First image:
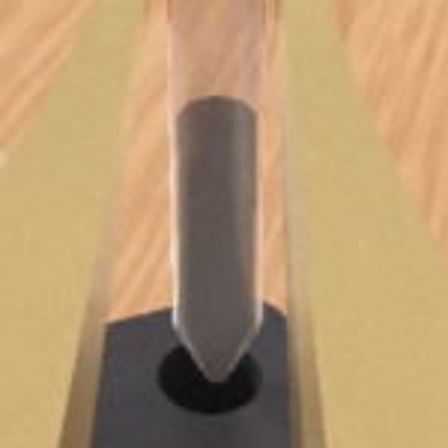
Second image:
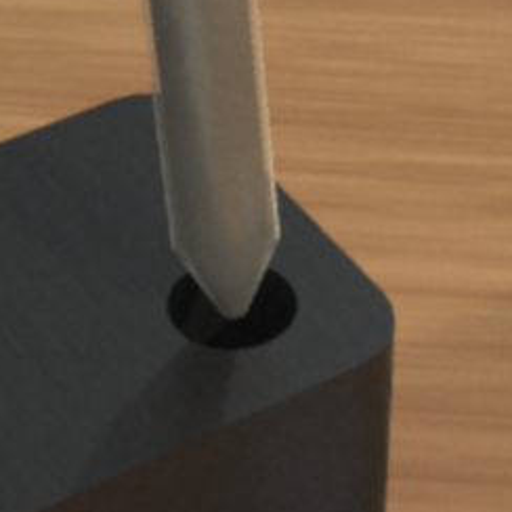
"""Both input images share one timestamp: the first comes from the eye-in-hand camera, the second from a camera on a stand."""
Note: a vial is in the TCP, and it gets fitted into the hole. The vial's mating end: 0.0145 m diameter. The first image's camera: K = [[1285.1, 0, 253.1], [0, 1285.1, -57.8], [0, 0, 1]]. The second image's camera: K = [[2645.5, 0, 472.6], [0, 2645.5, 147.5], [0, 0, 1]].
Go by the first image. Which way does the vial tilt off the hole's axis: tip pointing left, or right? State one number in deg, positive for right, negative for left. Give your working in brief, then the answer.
Tip at (217, 374)
50 mm back along its center line: (217, 135)
If it were straight, that would be at (234, 122)
The difference has a component of 16.4 px left
At about 6.49 px/mm, that's 16.4 / 6.49 = 2.5 mm
Its back end leans asin(2.5 / 50) = 3° that way, so its tip points right
So: 3
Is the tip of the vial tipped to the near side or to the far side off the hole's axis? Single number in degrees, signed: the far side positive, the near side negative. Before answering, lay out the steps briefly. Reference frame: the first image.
If it were straight, the vial would be seen about 48° from end-on
It's seen about 44° from end-on
Its back end leans 48 - 44 = 4° to the near side, so its tip points to the far side
So: 4
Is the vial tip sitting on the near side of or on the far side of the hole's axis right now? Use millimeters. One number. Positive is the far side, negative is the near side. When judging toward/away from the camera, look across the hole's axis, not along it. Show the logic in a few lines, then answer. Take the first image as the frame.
The first image: tip at (217, 374), hole at (209, 375)
The second image: tip at (233, 309), hole at (232, 304)
Let g be the gap along the axis, d the offset away from the first image's camera, and s the offset to the right in the first image
s ≈ 1.3 mm
In the first image it looks 0.3 mm out along the axis: 0.75 g + 0.67 d = 0.3
In the second image it looks 0.2 mm across the axis (right is positive): 1.0 d + 0.09 s = 0.2
Solving: g = 0.3 mm, d = 0.1 mm
So: 0.1
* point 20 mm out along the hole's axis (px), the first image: (215, 280)
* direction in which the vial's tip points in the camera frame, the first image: [-0.01, 0.89, 0.46]
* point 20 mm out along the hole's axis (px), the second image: (231, 195)
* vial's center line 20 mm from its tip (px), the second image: (220, 196)
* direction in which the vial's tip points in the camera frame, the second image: [0.03, 0.79, 0.61]
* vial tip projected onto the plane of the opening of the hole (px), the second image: (233, 310)
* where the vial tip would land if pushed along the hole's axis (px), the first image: (217, 376)
